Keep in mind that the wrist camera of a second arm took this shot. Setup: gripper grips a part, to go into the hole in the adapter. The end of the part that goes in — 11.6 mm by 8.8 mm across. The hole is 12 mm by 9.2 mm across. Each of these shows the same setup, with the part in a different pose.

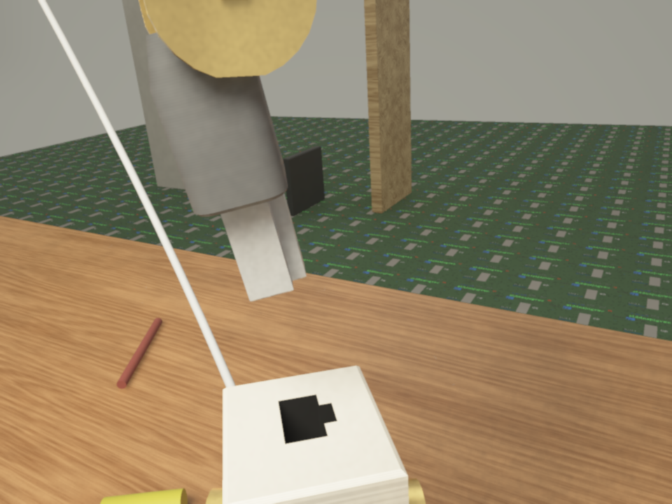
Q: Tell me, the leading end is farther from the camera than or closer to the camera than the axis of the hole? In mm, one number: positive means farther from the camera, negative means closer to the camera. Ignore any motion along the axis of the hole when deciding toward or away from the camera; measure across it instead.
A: 1.7
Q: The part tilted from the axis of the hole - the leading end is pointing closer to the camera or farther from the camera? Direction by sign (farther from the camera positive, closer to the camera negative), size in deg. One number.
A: 3
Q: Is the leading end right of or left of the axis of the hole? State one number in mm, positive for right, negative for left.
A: -2.2
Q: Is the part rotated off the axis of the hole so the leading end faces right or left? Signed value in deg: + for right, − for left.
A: 9
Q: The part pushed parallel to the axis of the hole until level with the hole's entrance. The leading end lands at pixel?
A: (287, 413)
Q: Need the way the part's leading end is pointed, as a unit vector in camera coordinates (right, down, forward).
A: [0.23, 0.89, 0.40]

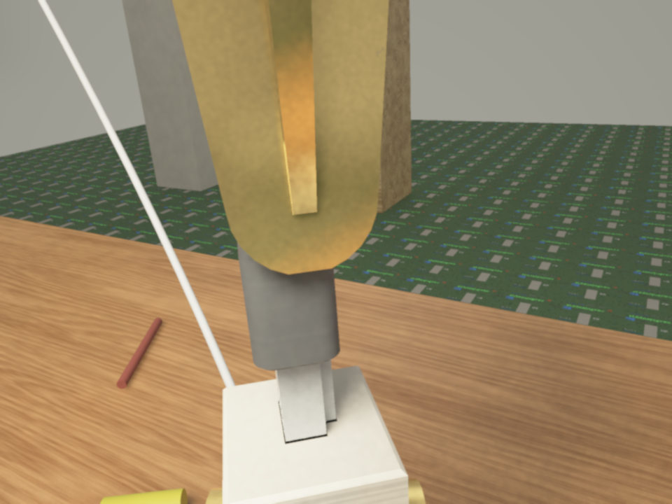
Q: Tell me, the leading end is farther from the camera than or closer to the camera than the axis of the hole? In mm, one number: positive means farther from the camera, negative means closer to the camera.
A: 0.0
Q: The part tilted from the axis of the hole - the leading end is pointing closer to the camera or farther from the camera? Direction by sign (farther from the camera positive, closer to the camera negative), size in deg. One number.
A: 0
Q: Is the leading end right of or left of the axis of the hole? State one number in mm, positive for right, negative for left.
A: 0.0
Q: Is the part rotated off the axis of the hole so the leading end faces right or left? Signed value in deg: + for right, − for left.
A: 0
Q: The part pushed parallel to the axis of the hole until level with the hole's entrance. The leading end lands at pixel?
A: (301, 417)
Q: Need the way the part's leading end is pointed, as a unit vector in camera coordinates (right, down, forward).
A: [0.07, 0.94, 0.34]

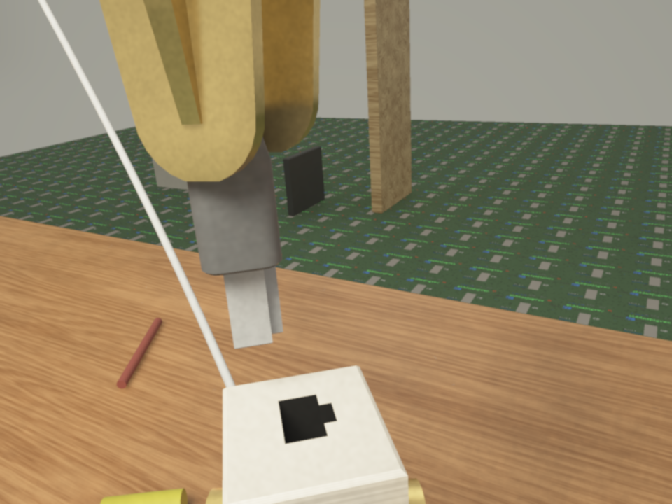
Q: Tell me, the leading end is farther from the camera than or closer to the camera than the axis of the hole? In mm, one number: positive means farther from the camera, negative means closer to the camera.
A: 12.8
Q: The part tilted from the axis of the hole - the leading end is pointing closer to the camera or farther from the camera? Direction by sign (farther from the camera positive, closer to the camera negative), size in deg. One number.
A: 0
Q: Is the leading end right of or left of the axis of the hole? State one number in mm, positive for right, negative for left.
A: -6.7
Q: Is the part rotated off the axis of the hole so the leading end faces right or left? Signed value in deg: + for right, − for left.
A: 0
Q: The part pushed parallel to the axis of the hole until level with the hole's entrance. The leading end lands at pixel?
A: (259, 382)
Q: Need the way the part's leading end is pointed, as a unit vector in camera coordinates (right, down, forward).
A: [0.07, 0.94, 0.34]

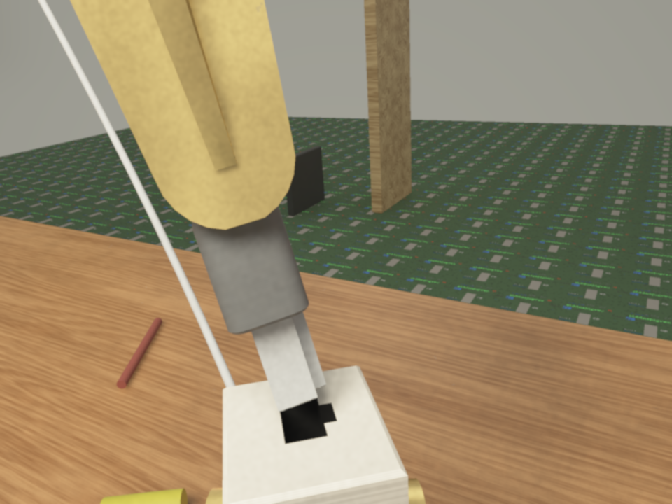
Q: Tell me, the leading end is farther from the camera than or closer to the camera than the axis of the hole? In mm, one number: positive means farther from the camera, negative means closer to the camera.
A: 2.0
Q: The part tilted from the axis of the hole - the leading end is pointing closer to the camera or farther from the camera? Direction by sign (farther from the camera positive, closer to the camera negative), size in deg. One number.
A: -10
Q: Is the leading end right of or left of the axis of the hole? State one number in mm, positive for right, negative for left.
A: -0.9
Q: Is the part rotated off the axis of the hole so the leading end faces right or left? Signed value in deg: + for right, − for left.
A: 11
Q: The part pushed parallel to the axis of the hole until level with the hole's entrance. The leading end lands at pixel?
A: (295, 411)
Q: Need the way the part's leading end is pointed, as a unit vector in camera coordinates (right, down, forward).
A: [0.28, 0.94, 0.19]

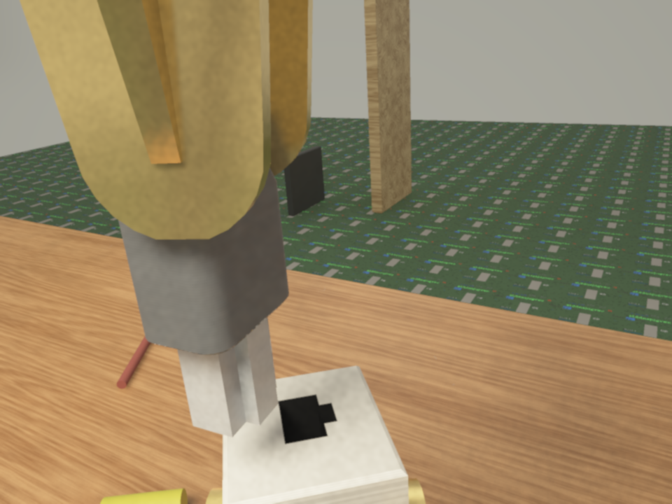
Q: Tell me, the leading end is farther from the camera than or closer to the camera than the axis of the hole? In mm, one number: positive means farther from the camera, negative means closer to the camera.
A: -9.2
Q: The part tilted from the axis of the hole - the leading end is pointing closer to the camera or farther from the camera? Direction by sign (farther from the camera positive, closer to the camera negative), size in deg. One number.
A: 3
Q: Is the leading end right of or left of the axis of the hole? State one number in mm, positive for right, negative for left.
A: -9.7
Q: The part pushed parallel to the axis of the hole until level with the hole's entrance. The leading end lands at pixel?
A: (246, 465)
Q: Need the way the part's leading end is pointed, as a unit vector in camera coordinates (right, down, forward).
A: [0.07, 0.92, 0.38]

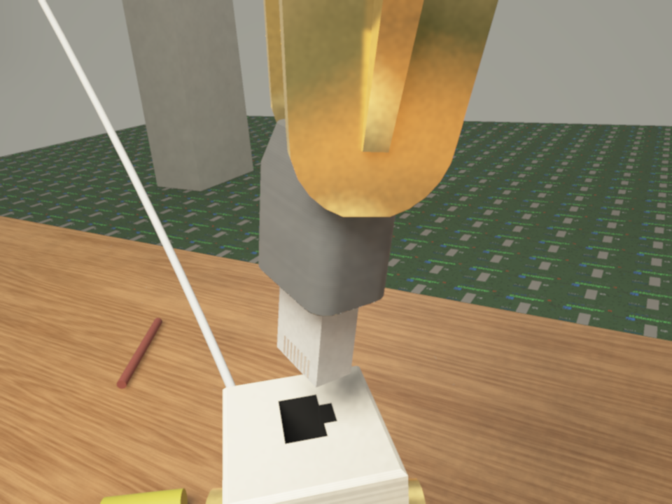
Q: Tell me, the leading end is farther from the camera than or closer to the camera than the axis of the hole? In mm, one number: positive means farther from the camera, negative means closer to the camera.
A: -0.6
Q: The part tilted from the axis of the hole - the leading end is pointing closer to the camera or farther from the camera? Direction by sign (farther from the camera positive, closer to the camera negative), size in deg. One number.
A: 8
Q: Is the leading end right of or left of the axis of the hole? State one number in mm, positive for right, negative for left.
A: 2.8
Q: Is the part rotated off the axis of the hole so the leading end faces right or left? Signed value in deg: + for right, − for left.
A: -8
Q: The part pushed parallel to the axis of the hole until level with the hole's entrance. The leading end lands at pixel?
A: (318, 417)
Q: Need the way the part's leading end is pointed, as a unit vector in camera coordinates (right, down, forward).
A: [-0.08, 0.89, 0.45]

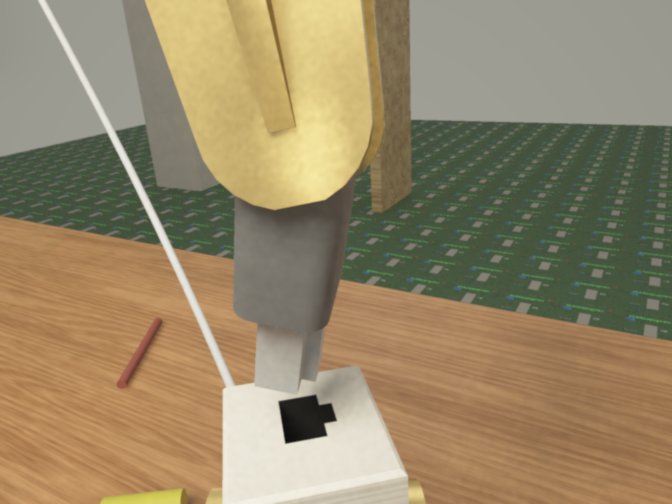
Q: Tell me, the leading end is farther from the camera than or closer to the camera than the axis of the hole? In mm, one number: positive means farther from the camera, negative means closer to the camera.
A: -1.9
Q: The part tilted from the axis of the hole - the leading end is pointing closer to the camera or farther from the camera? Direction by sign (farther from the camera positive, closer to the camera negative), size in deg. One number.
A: 14
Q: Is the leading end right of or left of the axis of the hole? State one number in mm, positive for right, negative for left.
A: -1.8
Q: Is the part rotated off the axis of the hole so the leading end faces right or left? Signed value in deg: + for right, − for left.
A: -9
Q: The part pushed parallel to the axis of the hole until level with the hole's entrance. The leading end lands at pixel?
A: (291, 426)
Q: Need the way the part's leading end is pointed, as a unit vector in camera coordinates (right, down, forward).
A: [-0.11, 0.84, 0.53]

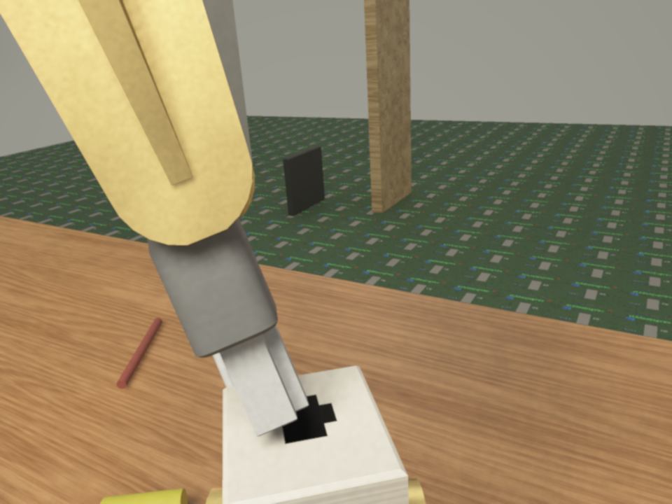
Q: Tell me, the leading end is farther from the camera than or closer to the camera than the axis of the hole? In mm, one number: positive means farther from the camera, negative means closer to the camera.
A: -2.4
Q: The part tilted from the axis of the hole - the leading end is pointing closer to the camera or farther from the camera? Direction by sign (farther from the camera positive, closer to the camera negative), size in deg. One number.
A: -15
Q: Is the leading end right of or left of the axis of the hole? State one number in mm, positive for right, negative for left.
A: -4.0
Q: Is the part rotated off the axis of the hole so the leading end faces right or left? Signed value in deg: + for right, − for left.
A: 16
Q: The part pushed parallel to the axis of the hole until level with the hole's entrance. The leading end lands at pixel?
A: (278, 430)
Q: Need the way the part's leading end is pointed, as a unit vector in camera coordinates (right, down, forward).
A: [0.37, 0.92, 0.12]
